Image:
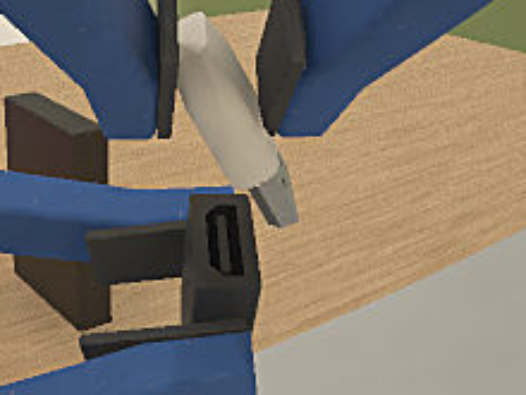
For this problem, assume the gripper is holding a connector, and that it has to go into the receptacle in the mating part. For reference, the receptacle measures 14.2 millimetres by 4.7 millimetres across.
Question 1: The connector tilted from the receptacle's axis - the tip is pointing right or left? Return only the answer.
right
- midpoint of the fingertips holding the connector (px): (214, 98)
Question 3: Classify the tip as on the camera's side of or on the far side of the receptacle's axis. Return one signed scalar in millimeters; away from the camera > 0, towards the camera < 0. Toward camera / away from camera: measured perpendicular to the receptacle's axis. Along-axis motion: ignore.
5
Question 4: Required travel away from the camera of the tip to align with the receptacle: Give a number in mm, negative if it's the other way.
-5
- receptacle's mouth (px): (223, 239)
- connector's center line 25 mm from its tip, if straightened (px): (304, 55)
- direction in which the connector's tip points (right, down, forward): [0.50, 0.78, 0.38]
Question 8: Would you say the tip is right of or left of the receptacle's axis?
right
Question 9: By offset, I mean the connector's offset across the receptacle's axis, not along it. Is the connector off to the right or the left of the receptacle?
It's off to the right.
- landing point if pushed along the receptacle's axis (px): (275, 223)
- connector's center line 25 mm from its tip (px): (199, 58)
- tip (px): (279, 199)
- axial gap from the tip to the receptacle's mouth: 5 mm
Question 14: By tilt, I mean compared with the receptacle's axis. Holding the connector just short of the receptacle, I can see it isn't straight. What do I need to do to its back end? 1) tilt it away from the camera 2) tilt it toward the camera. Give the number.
2
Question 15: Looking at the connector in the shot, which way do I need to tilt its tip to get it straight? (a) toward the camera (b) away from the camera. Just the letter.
b
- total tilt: 33°
